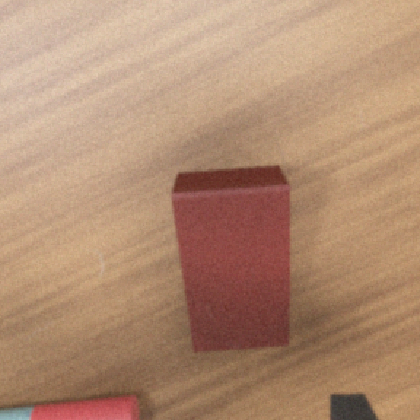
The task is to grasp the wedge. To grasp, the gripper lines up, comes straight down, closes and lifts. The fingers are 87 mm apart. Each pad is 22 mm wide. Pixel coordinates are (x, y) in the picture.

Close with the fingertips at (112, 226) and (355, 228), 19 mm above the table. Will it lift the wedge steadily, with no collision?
Yes.
